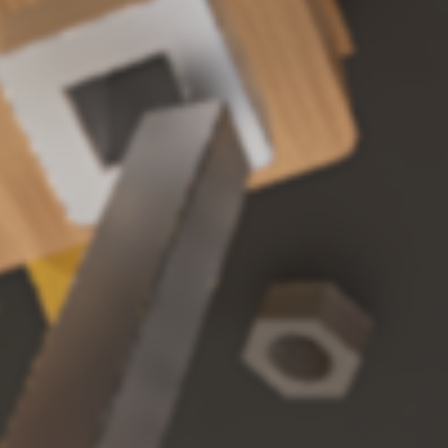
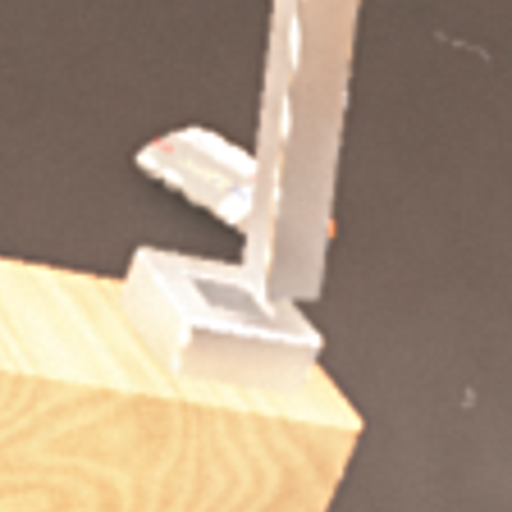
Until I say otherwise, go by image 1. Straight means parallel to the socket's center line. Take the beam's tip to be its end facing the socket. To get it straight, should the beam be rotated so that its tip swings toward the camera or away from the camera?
Away from the camera

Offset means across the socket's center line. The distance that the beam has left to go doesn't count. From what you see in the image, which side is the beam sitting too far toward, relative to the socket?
The right

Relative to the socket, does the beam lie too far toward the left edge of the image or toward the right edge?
It lies too far toward the right edge.

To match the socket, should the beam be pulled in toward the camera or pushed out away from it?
Pulled in

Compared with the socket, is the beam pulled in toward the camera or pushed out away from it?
Pushed out

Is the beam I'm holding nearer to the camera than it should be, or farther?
It's farther than it should be.

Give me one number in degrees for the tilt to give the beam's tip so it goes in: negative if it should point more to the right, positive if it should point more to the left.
+15°

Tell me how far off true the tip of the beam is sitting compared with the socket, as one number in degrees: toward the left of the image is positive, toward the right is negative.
-15°
